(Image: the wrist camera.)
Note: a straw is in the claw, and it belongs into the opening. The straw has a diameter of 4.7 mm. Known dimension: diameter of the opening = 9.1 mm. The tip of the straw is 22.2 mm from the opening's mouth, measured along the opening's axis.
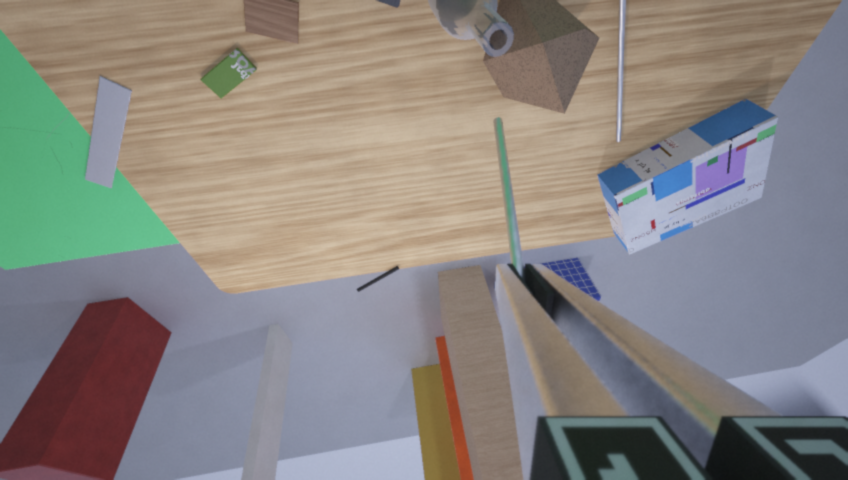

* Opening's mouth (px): (498, 39)
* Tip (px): (497, 120)
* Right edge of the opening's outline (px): (507, 39)
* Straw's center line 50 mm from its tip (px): (508, 200)
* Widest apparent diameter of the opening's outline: 21 px
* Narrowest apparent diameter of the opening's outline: 17 px
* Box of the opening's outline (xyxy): [489, 29, 507, 49]
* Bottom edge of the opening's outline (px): (496, 49)
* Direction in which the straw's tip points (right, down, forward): [0.01, -0.87, 0.50]
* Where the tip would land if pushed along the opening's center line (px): (486, 101)
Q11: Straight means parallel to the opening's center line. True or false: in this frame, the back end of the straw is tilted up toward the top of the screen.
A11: False
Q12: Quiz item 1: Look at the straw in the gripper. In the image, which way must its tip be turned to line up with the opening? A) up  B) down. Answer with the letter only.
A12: B
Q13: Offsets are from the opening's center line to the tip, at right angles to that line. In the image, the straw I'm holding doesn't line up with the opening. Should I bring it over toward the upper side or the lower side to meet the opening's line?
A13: upper
